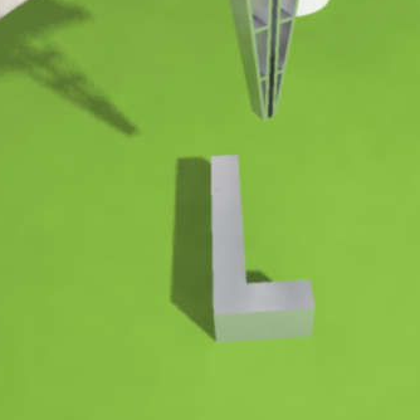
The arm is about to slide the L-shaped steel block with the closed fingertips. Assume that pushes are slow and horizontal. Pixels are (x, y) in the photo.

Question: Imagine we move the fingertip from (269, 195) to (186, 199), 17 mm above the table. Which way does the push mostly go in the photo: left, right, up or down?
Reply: left

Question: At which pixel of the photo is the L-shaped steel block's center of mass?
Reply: (238, 254)

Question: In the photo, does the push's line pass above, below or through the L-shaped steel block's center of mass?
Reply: Above it

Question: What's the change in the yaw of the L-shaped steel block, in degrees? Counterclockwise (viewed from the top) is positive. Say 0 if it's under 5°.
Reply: 30
